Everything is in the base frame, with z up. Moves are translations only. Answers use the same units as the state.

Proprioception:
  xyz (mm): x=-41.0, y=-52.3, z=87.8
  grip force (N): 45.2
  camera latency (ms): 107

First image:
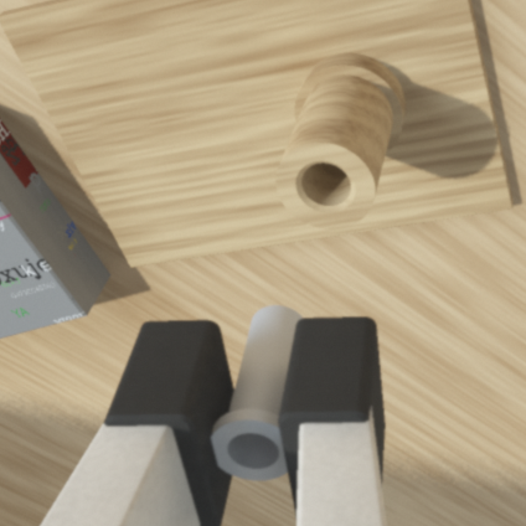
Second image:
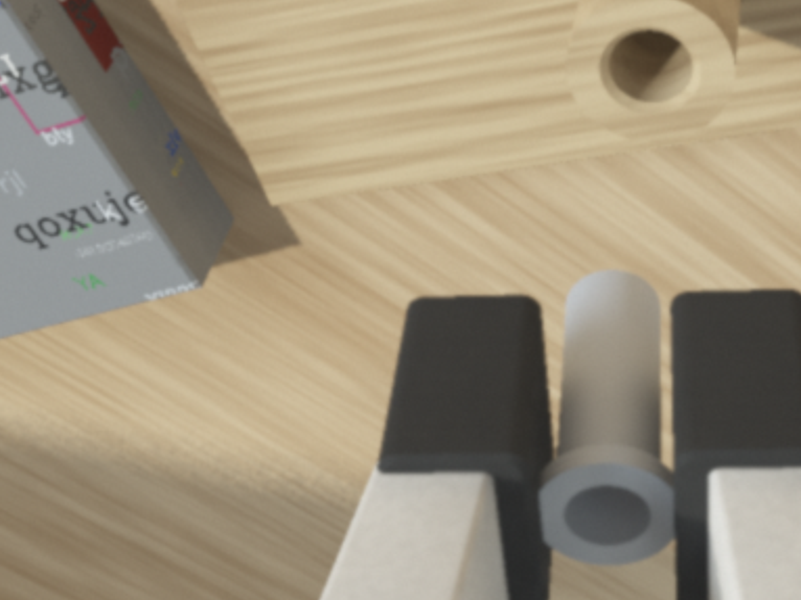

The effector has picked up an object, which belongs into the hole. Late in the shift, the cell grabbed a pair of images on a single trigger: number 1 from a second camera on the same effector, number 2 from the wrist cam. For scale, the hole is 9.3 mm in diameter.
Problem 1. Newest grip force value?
45.2 N
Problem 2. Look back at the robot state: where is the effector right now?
x=-41.0, y=-52.3, z=87.8
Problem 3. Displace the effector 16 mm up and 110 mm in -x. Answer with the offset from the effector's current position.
x=-110.0, y=0.0, z=16.0
